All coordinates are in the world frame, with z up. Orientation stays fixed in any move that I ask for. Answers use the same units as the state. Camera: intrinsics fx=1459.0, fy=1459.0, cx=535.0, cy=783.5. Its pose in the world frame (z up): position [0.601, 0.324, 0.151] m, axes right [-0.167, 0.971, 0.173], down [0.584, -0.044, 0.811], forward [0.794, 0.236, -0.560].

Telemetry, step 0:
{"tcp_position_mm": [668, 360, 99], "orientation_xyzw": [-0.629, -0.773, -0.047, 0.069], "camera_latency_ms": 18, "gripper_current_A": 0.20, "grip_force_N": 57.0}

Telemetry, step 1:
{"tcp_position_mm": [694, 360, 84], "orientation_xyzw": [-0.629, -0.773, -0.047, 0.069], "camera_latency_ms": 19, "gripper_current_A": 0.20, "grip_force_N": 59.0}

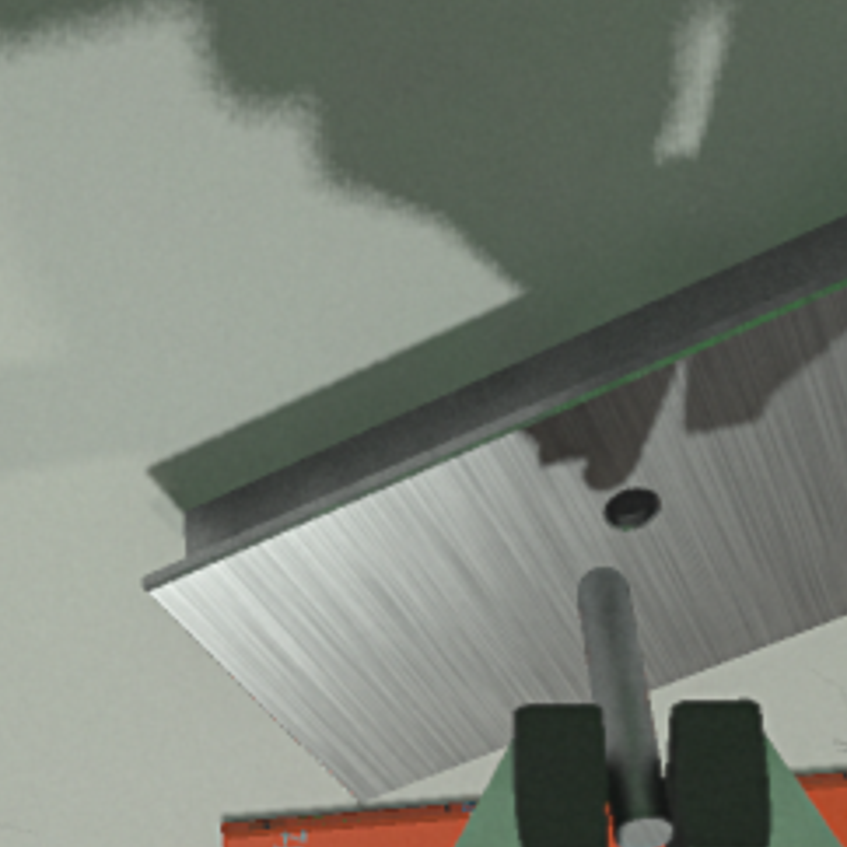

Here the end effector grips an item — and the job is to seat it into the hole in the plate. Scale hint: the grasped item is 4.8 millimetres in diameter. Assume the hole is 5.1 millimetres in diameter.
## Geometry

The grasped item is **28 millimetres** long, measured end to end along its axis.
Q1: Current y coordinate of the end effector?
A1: 360
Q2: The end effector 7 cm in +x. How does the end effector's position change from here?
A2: [70, 0, 0]
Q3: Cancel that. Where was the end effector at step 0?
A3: [668, 360, 99]
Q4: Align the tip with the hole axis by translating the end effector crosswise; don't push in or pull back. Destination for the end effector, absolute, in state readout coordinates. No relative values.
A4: [693, 364, 84]
